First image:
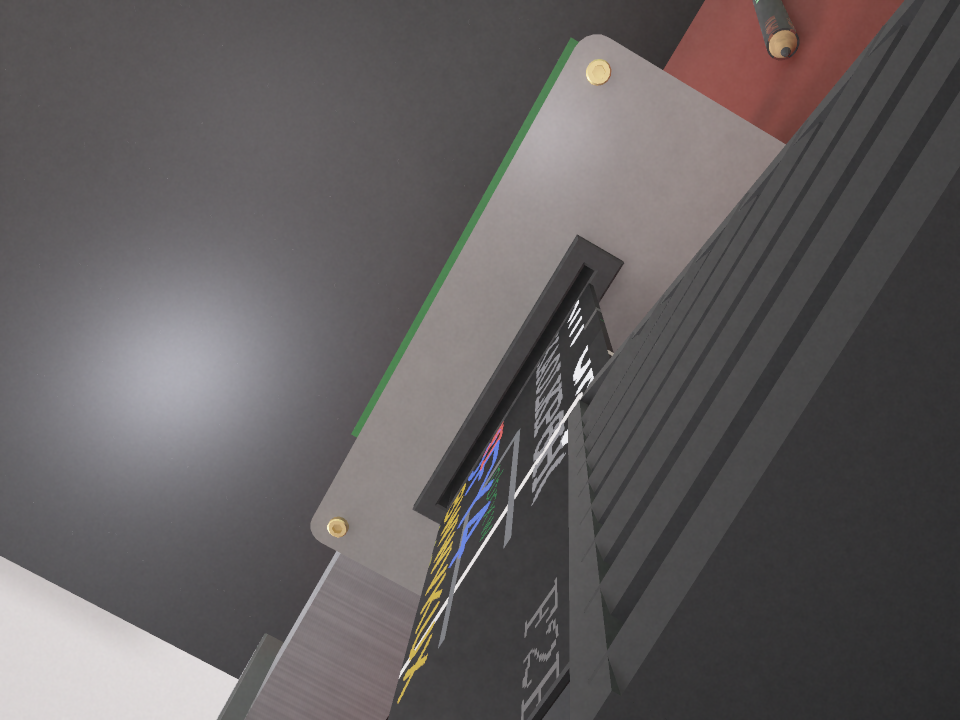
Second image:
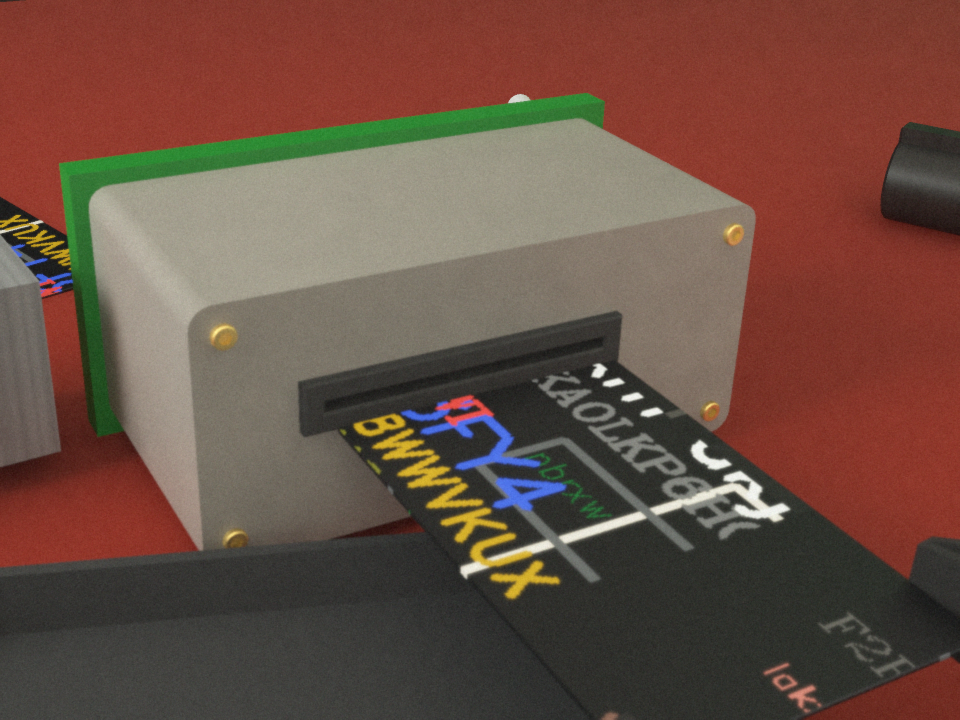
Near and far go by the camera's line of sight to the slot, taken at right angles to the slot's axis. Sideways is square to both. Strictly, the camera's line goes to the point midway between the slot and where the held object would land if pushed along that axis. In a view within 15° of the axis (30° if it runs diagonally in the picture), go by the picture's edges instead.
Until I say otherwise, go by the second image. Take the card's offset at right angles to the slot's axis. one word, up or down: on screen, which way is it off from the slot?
down

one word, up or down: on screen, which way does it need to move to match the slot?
up

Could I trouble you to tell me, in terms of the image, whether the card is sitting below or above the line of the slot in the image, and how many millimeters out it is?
Below, 1.3 mm
